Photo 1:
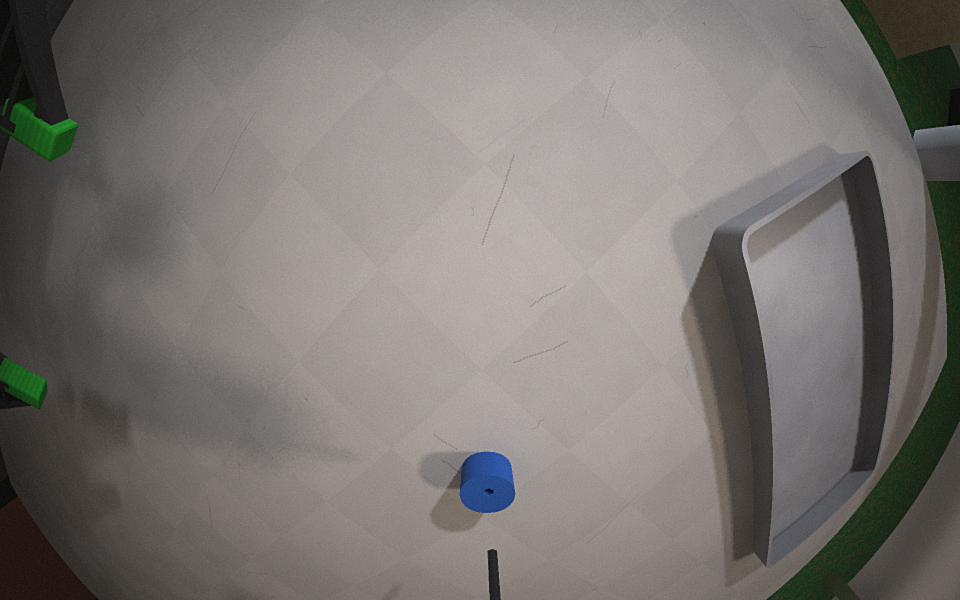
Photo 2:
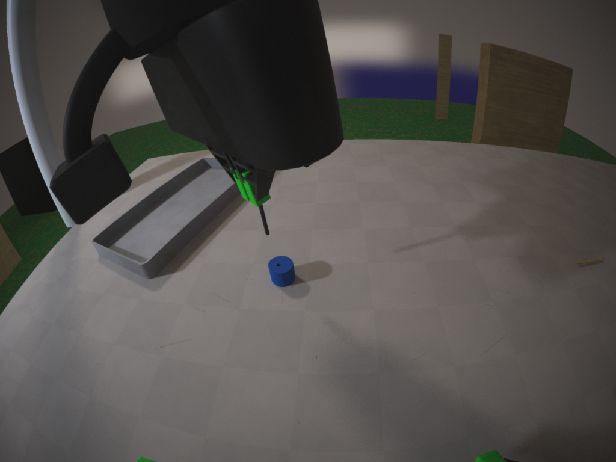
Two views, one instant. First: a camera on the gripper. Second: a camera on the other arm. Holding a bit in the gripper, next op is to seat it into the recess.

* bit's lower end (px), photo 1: x=492, y=551
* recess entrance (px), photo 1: x=488, y=492
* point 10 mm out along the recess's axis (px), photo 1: x=489, y=510
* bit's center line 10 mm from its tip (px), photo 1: x=493, y=577
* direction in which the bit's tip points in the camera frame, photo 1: [-0.01, -0.14, 0.99]
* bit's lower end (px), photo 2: x=267, y=234
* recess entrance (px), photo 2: x=278, y=265
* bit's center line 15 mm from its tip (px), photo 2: x=263, y=216
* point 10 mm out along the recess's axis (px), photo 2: x=276, y=255
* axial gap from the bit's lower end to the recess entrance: 32.2 mm
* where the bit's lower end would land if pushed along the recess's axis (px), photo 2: x=274, y=267
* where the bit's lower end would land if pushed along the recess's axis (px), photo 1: x=489, y=484
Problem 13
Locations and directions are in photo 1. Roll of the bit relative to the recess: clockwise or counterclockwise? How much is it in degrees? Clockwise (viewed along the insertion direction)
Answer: Hard to tell from this view: somewhere between 23 deg clockwise and 15 deg counterclockwise. I'd look again from closer, or from another side.
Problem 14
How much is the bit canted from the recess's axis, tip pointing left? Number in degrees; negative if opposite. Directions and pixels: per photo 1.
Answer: 1
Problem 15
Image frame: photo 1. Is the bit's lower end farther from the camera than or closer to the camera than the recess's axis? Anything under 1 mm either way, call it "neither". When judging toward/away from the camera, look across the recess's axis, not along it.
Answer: closer
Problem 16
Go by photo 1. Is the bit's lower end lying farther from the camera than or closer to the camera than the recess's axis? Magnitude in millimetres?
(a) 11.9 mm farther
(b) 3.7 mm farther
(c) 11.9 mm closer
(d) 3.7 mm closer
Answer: d
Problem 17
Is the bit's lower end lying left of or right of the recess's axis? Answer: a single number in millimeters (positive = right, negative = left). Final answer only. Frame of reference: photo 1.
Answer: 0.3
